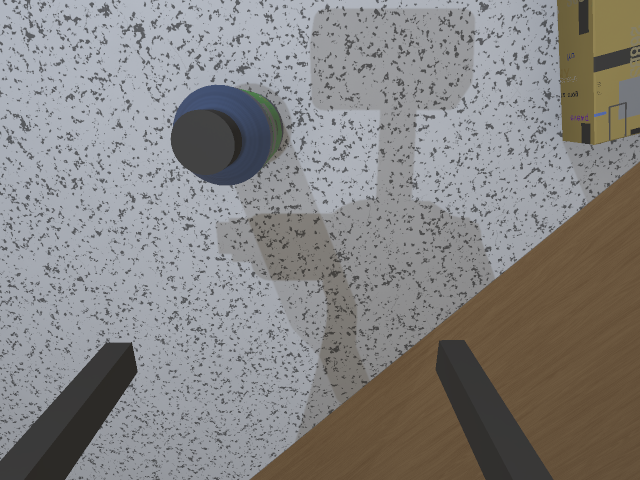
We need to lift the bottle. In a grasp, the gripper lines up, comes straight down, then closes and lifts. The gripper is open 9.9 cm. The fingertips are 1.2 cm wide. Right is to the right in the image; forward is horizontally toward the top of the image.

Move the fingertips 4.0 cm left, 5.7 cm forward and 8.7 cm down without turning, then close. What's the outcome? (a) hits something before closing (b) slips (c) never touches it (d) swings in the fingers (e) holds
e
